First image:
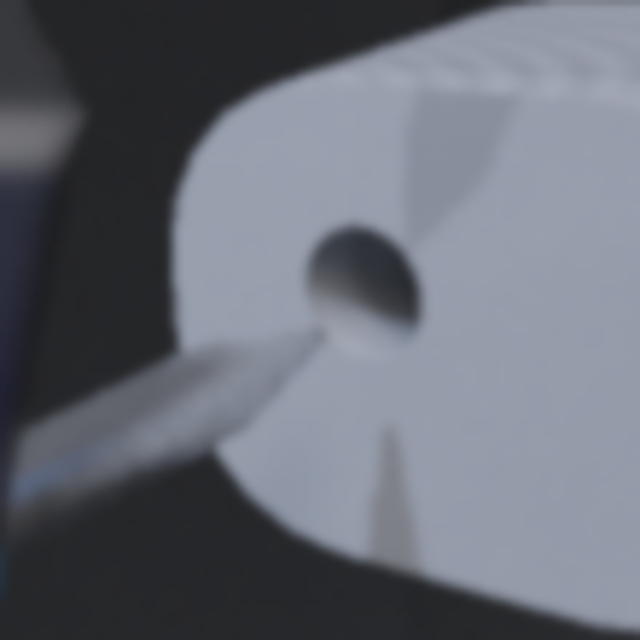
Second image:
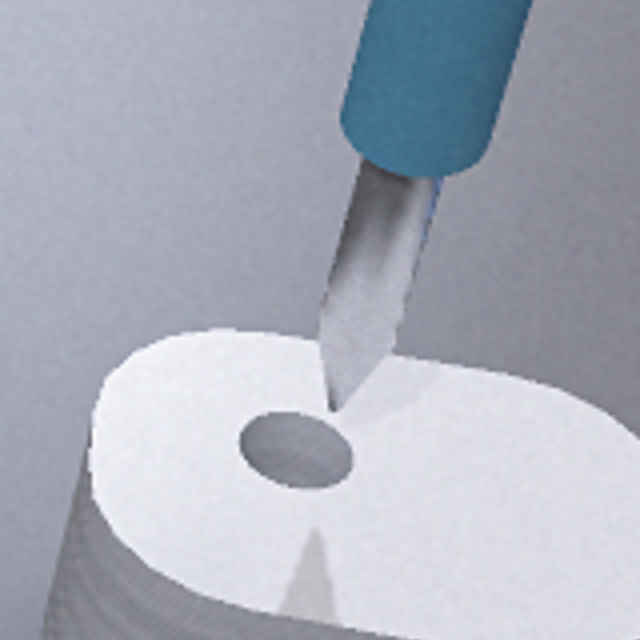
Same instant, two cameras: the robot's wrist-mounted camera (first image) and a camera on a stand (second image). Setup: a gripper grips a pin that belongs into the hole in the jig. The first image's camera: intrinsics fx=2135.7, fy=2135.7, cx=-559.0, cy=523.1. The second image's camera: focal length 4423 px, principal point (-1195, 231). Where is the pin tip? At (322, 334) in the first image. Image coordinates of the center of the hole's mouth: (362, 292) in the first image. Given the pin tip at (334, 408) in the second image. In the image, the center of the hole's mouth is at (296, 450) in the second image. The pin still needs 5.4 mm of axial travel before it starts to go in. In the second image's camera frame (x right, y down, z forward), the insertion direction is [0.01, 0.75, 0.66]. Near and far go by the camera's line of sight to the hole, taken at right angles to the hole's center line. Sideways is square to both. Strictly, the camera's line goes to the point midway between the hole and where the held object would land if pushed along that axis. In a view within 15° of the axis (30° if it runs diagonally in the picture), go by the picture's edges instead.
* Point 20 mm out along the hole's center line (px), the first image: (114, 394)
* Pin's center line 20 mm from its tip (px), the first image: (62, 469)
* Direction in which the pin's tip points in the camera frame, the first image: [0.85, -0.40, 0.34]
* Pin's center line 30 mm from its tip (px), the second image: (418, 114)
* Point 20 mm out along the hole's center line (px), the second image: (355, 248)
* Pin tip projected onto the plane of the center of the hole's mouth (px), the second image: (318, 461)
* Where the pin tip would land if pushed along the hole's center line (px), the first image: (386, 308)
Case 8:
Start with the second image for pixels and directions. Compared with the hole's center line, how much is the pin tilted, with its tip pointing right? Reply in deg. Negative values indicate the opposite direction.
1
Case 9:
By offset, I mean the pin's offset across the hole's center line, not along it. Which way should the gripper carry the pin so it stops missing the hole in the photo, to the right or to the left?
It should carry it to the left.
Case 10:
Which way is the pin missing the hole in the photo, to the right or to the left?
It's missing it to the right.
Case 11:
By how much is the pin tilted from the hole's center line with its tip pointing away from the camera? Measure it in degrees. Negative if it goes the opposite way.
5
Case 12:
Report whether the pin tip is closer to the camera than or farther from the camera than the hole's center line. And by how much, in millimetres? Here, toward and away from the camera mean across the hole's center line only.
0 mm
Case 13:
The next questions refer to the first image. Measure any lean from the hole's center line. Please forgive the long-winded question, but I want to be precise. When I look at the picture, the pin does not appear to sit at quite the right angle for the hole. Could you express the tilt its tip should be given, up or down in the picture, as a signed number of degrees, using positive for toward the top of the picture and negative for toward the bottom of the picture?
-4°
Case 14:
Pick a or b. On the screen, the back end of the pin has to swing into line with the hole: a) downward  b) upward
b
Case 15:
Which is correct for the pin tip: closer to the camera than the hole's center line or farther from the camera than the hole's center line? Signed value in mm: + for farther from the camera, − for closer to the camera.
-1
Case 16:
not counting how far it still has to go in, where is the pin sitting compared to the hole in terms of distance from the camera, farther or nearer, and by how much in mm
nearer, 1 mm
